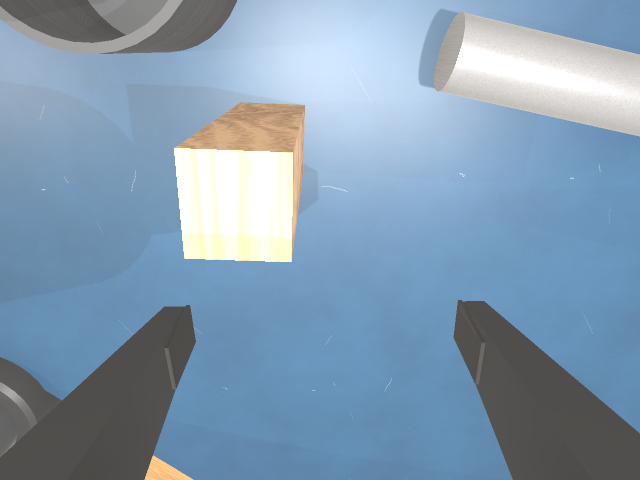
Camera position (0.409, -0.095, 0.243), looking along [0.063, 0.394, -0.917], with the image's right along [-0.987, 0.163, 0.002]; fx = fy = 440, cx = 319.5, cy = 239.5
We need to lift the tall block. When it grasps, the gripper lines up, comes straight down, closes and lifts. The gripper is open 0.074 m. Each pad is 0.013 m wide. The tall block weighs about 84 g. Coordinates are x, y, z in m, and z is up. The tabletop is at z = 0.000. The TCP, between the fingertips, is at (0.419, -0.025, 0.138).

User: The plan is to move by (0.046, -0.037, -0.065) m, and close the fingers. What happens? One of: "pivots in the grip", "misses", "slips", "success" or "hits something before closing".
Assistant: hits something before closing

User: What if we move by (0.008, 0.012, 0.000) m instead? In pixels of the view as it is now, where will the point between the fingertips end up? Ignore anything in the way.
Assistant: (304, 357)

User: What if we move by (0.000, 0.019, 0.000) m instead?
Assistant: (334, 375)

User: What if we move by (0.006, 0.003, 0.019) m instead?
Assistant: (303, 377)

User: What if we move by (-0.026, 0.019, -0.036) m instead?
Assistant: (400, 298)

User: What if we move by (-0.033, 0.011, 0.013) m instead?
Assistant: (455, 364)

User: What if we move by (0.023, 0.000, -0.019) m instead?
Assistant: (253, 297)

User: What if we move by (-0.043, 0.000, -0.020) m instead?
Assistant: (455, 267)
